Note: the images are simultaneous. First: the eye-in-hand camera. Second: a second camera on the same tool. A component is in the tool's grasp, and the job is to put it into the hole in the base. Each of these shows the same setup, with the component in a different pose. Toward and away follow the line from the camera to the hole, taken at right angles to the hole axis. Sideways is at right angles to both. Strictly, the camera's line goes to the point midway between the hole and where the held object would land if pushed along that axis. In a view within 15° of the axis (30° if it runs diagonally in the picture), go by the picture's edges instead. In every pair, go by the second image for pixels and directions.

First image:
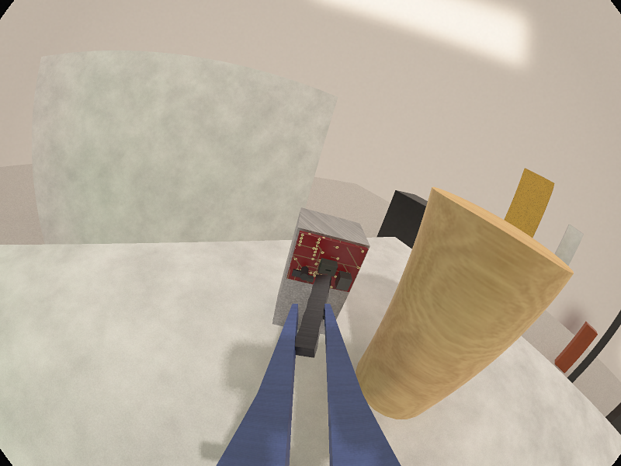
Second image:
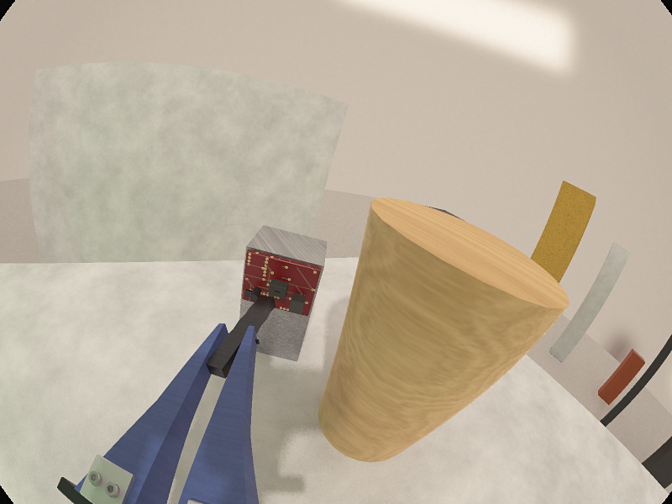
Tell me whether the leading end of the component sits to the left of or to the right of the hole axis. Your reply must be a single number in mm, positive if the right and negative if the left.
-2.3

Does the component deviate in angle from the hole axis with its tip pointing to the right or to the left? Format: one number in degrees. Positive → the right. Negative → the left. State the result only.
10
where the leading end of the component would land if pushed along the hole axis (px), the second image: [273, 290]
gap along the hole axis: 5.1 mm

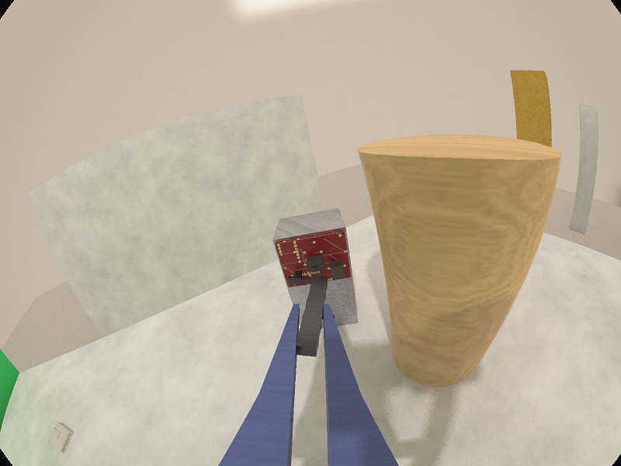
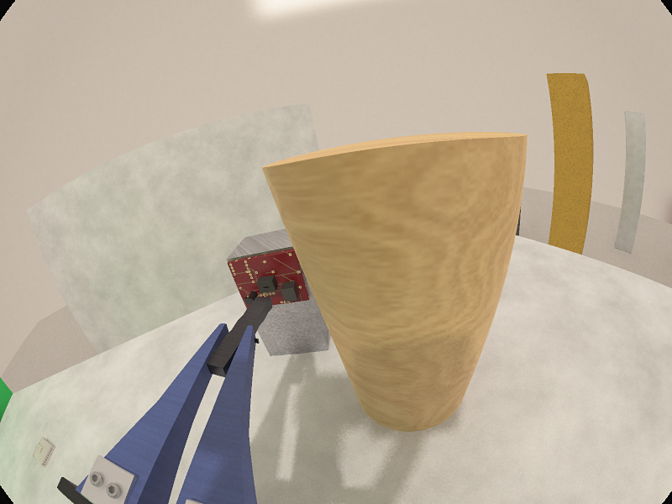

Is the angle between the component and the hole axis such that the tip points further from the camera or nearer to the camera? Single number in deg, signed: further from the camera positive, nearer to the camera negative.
0

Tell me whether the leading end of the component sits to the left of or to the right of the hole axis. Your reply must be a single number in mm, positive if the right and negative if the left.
3.4

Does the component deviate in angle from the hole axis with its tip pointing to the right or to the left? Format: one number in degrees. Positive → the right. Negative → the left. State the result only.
9
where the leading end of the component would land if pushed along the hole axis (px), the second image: [271, 288]
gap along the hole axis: 9.1 mm

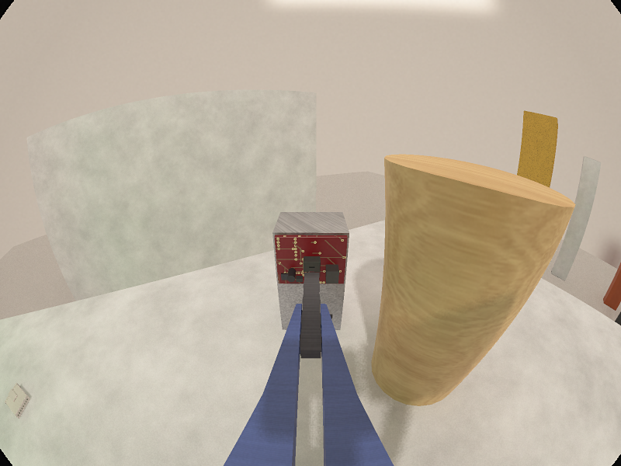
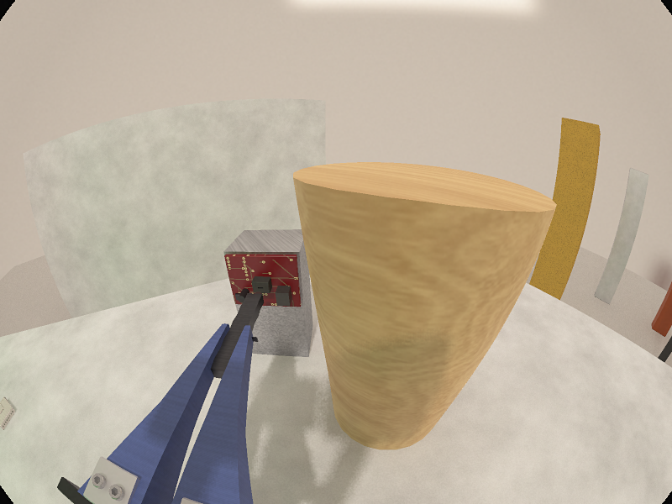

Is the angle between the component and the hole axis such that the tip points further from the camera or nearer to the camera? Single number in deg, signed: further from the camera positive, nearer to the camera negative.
0

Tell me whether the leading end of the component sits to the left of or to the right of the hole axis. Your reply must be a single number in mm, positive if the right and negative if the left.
0.0

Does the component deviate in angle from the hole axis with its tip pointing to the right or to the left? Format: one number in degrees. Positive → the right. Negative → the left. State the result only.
0
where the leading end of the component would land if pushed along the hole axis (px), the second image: [260, 287]
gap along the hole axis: 4.7 mm

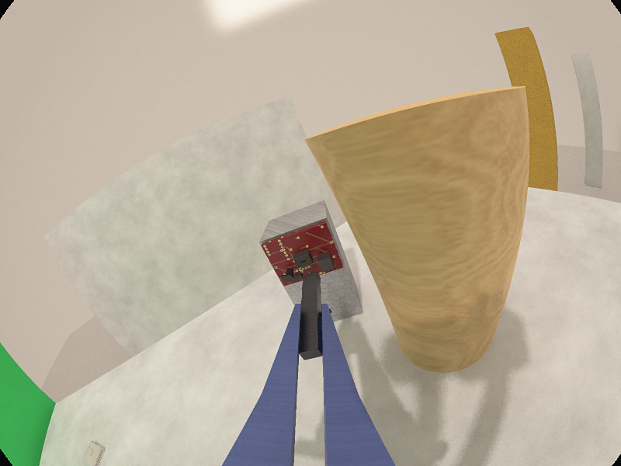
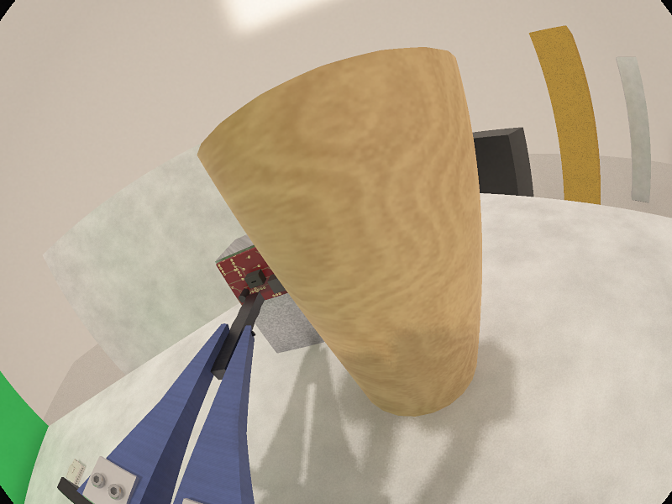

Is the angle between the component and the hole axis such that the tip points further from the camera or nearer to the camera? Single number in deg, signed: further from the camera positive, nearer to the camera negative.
0

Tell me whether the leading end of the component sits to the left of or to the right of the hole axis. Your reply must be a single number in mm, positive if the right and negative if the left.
5.4

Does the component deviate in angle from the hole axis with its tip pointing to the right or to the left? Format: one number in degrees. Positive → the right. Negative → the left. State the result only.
0
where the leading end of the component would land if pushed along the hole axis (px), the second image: [262, 283]
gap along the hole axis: 10.0 mm

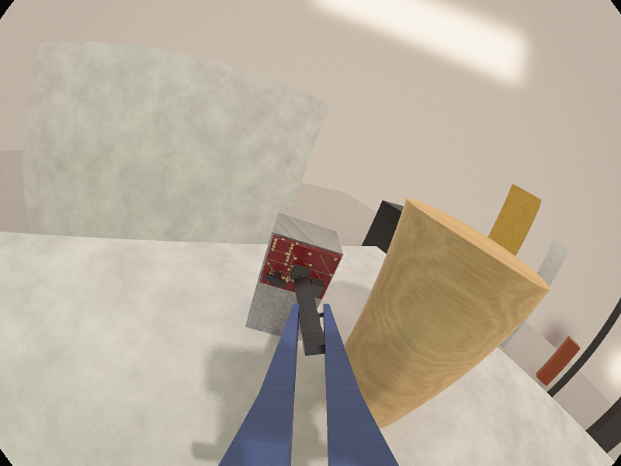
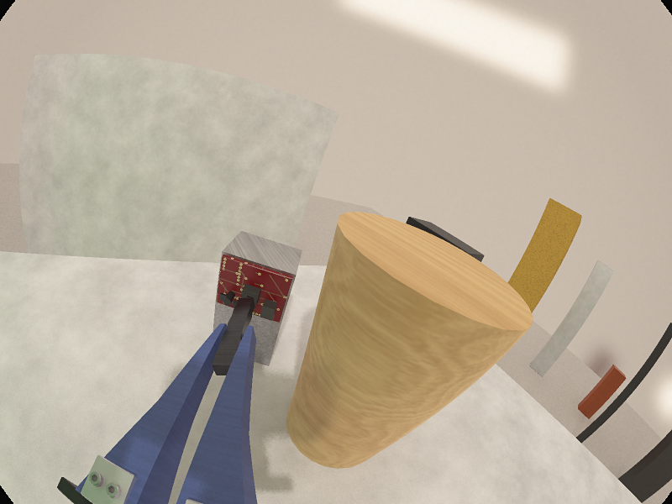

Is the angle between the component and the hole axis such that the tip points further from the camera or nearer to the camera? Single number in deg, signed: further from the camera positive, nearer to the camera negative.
7

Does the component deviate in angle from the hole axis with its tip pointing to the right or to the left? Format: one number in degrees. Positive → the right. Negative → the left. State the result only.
-3
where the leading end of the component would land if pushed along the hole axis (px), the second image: [250, 294]
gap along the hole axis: 3.6 mm
